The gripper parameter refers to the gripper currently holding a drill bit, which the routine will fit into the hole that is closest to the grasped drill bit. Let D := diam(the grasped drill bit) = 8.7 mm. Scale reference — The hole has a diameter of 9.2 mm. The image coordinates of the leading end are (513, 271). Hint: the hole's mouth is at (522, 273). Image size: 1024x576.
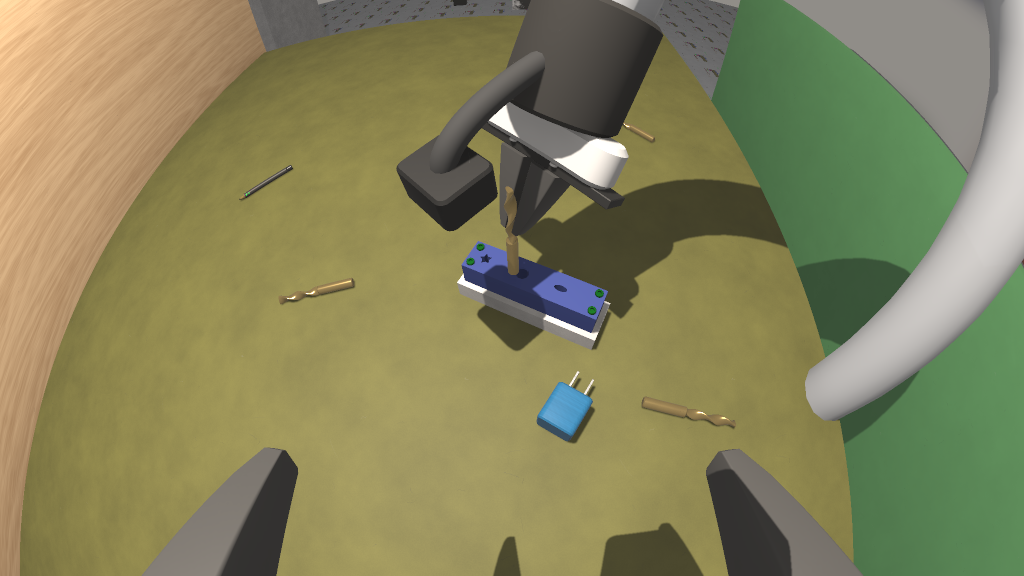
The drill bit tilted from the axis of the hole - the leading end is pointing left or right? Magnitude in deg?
0°

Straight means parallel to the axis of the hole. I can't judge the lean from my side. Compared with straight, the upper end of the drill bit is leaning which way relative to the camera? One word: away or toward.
away

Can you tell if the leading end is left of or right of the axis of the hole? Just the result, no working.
left

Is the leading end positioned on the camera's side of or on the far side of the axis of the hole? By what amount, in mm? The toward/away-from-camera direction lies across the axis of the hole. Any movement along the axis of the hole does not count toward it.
far side, 0.9 mm
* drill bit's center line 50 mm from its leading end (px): (511, 226)
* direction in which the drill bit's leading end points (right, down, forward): [0.03, 0.57, 0.82]
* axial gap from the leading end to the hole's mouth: 1.4 mm
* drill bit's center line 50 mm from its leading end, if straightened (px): (511, 229)
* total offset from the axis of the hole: 6.8 mm
